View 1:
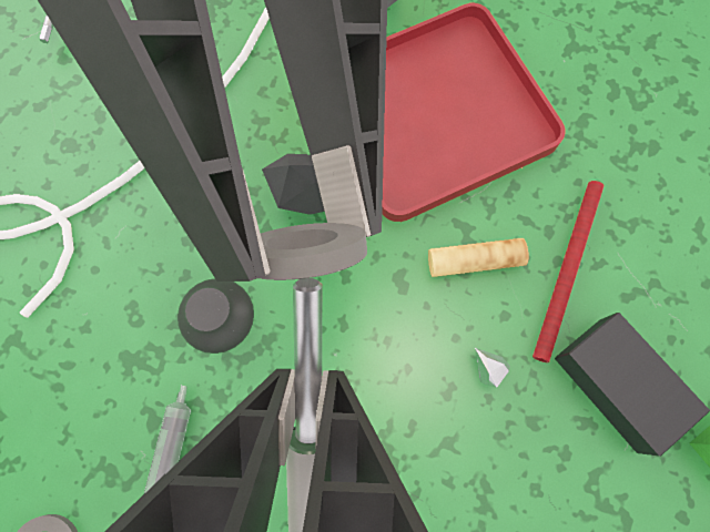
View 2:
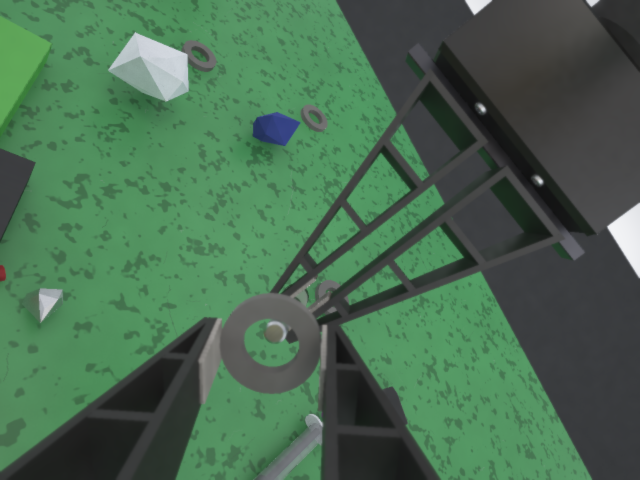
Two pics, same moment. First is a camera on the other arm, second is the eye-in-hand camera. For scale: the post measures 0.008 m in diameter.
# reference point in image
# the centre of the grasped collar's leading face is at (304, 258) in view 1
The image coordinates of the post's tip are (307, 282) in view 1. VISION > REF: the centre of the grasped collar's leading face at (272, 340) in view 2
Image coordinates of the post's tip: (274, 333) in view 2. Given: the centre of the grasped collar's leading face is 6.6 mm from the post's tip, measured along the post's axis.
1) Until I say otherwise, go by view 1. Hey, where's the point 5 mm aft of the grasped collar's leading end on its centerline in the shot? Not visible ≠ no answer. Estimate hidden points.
(302, 240)

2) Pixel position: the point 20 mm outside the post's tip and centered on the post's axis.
(306, 210)

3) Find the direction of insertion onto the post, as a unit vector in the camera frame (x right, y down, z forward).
[-0.03, 0.92, 0.40]

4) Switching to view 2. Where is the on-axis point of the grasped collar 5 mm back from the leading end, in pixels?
(270, 346)

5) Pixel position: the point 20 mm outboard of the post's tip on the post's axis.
(267, 346)

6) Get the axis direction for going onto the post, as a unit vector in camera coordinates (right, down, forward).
[0.02, -0.01, 1.00]

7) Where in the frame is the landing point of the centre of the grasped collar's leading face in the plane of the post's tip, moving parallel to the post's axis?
(274, 336)

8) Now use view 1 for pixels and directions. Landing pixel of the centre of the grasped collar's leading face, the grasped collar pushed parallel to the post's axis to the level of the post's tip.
(304, 281)

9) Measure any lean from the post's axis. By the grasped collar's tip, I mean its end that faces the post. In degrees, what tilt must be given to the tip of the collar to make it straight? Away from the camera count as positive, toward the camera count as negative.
+6°

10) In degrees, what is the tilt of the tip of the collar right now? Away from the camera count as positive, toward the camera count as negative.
-6°

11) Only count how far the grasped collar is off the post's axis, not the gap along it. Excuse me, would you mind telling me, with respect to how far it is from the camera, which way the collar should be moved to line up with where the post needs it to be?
Nearer the camera
